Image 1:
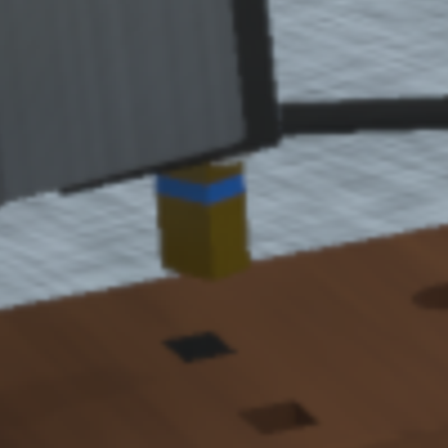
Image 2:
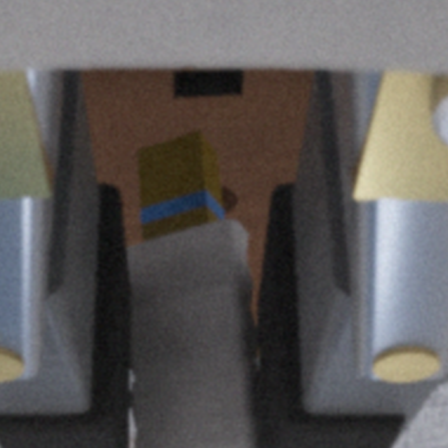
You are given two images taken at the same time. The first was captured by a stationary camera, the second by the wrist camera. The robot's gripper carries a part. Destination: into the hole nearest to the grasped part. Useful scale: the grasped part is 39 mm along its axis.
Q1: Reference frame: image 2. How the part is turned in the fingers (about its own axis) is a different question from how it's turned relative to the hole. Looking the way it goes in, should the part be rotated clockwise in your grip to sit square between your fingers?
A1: Yes
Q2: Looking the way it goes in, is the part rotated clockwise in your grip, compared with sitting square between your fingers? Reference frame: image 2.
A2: No
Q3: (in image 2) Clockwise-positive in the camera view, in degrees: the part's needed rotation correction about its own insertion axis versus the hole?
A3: 24.7°
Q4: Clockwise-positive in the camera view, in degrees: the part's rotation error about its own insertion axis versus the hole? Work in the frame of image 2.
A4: -24.7°
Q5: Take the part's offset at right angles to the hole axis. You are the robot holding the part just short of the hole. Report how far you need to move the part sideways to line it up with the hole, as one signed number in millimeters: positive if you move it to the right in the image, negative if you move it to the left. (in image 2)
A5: +4.3 mm
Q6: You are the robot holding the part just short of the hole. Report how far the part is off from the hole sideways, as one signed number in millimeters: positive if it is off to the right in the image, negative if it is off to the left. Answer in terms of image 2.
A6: -4.3 mm
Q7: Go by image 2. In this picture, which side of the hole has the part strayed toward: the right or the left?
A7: It has strayed toward the left.
